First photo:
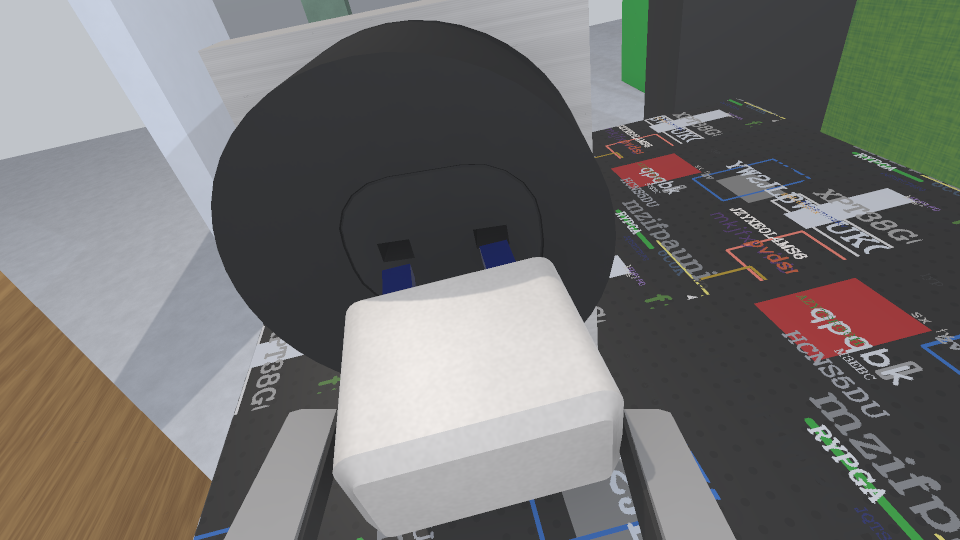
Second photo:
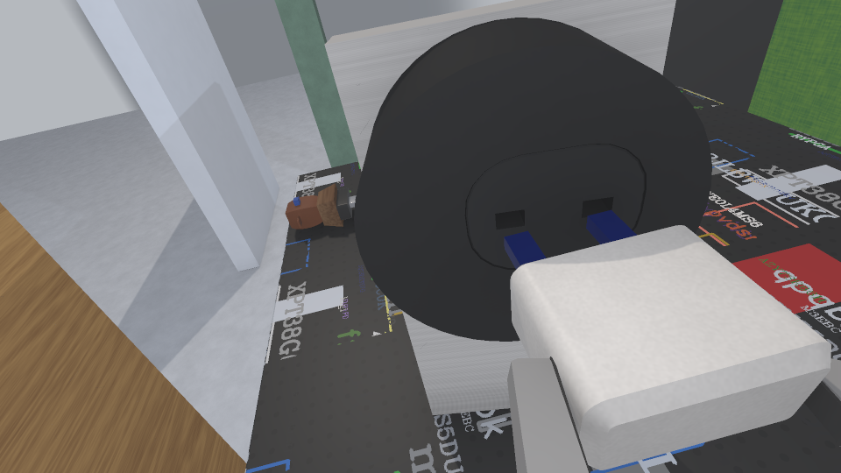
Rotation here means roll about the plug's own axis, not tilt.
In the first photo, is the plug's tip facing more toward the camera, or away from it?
away
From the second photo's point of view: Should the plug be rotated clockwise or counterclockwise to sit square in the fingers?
clockwise
